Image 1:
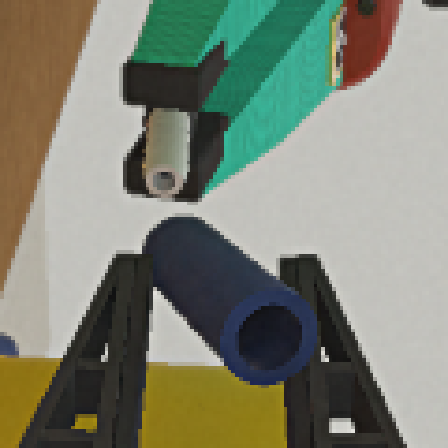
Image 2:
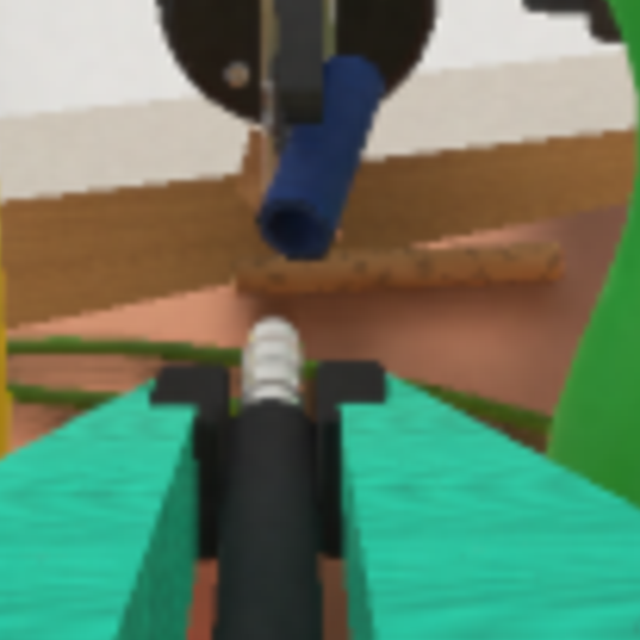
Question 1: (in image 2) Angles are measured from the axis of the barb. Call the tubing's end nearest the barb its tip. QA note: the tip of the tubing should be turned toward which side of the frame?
Right

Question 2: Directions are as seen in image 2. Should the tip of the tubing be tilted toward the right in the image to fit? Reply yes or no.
yes

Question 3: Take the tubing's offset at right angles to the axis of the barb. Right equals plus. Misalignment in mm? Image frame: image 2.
2.7 mm

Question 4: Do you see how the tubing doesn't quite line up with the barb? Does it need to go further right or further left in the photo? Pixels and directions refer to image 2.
It needs to go further left.

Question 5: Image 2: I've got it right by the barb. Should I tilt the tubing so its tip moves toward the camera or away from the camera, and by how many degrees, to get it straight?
Tip toward the camera, 18°

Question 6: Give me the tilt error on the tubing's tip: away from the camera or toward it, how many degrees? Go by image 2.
Away from the camera, 18°

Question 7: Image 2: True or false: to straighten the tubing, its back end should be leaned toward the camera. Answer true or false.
false

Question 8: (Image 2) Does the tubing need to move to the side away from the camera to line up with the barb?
Yes
